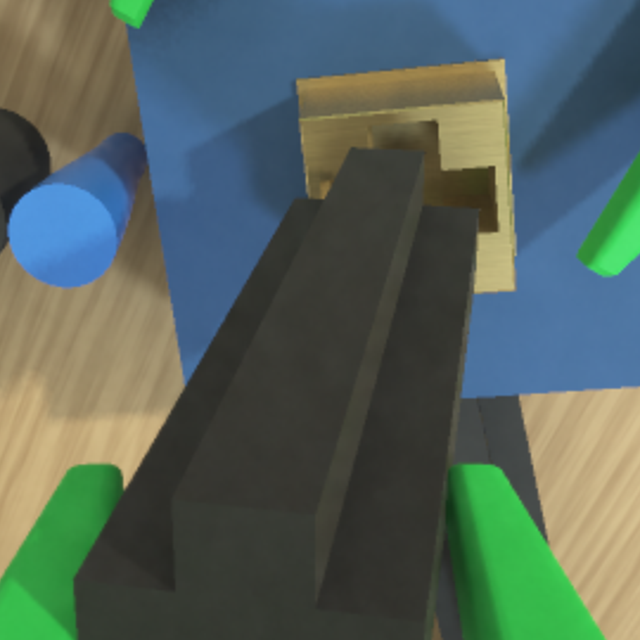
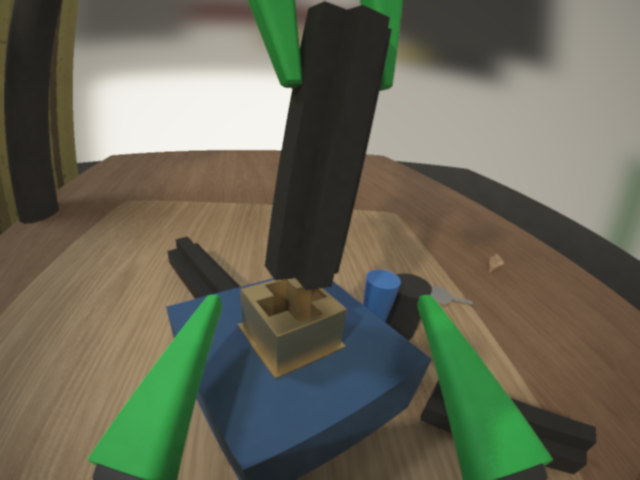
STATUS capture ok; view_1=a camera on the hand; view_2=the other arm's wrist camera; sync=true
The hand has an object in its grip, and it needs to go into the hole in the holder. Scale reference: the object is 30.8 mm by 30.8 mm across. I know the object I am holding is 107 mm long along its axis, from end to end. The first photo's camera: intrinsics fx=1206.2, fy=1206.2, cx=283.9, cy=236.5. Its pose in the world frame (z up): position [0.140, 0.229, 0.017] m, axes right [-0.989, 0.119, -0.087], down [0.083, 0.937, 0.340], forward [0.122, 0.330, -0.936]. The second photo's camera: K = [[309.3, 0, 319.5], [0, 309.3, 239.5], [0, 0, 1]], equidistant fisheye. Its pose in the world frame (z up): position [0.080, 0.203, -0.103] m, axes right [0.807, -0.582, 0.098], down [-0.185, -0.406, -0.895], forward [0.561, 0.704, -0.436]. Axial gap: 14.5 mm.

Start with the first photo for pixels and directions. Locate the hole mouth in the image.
(409, 206)

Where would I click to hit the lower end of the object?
(385, 237)

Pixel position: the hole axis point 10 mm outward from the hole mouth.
(410, 225)

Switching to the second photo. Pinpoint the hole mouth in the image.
(292, 299)

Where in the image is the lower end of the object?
(302, 269)

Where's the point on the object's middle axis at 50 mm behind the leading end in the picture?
(323, 156)

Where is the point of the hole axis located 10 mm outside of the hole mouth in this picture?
(293, 281)

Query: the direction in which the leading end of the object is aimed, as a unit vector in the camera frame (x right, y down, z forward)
[-0.18, 0.91, 0.38]

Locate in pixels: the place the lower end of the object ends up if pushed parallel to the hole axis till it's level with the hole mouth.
(299, 296)

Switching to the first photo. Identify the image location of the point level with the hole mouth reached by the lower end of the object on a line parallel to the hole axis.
(385, 209)

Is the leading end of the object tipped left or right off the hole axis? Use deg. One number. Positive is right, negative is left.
6

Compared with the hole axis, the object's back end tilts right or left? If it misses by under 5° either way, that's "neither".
left

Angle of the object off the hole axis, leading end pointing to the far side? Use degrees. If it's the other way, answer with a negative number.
0

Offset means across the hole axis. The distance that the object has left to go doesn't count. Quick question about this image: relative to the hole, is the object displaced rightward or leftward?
It's displaced leftward.

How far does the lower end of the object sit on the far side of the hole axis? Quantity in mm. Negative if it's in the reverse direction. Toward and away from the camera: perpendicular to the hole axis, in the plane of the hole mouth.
1

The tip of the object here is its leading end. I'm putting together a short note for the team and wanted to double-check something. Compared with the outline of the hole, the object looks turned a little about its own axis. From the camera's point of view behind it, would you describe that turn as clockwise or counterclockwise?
Clockwise

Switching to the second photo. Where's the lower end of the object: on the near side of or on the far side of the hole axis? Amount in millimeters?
far side, 3 mm

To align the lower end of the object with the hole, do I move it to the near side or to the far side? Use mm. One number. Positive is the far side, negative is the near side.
-3
